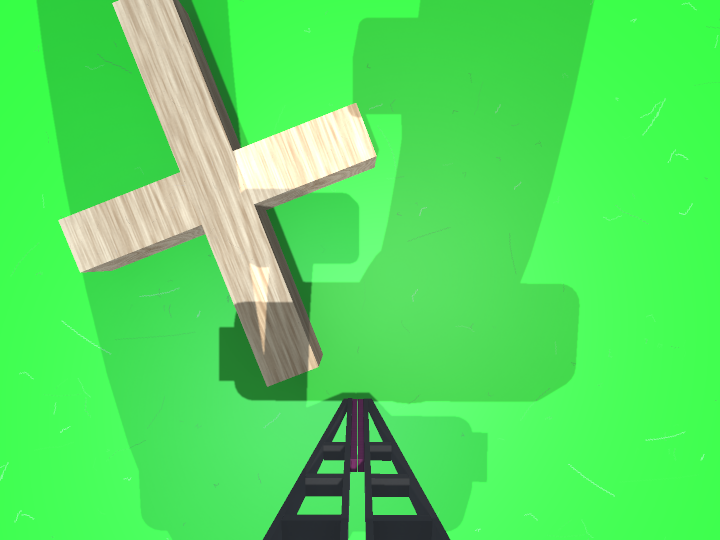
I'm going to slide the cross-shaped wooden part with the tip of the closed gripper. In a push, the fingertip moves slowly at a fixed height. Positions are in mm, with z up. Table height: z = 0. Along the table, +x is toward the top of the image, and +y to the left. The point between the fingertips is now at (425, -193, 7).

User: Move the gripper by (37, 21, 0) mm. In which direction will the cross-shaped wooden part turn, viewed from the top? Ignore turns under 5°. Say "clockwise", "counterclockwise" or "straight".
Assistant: straight

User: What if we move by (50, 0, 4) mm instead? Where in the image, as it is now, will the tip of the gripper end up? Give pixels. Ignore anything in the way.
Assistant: (357, 285)

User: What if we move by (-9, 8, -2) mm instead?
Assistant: (338, 422)
